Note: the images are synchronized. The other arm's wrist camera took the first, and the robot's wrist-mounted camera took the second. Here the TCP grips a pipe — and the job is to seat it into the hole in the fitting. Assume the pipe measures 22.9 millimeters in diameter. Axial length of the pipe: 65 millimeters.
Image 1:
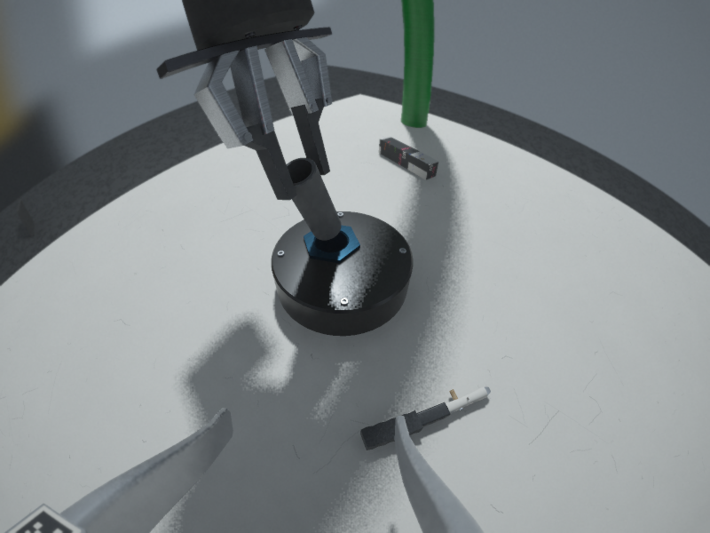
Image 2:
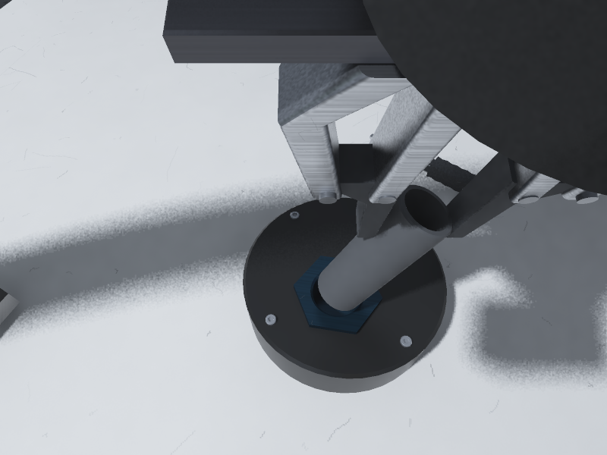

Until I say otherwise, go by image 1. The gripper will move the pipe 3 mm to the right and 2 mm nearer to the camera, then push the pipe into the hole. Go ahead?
No. Swing the pipe's back end 14 degrees to the right and 19 degrees further from the camera, pivoting on its tip. Then make that move, and guide it straight in.
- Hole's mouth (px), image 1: (331, 240)
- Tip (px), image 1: (326, 226)
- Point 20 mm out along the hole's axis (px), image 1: (330, 219)
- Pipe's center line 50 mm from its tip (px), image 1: (305, 186)
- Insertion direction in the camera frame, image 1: [-0.03, 0.69, 0.73]
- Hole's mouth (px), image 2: (337, 291)
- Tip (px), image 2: (339, 288)
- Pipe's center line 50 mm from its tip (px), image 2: (401, 232)
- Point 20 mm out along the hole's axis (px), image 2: (340, 271)
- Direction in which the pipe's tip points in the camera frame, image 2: [-0.39, 0.54, 0.75]
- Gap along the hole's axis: 12 mm
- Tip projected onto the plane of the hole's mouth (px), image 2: (338, 298)
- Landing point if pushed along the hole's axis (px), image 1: (327, 238)
